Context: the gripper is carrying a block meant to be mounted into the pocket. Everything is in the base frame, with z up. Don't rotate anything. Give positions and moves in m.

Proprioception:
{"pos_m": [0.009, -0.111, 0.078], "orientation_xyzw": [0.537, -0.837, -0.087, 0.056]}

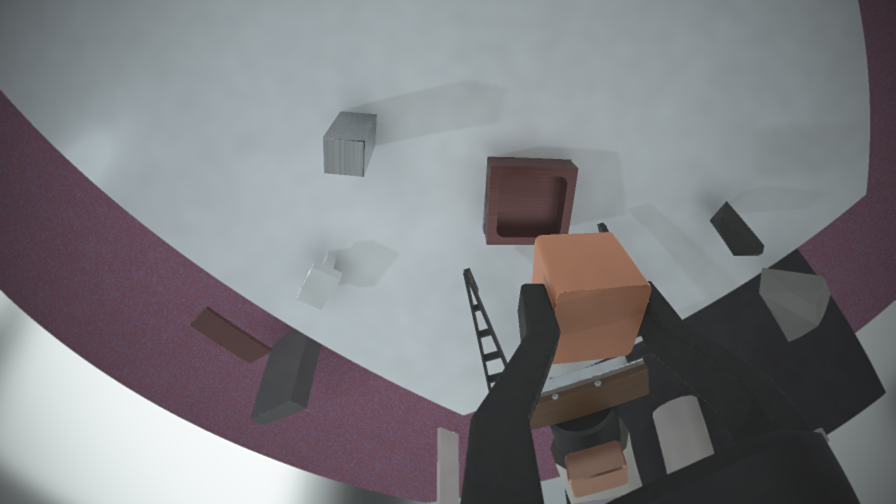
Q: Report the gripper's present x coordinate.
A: 0.009 m
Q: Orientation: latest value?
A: [0.537, -0.837, -0.087, 0.056]
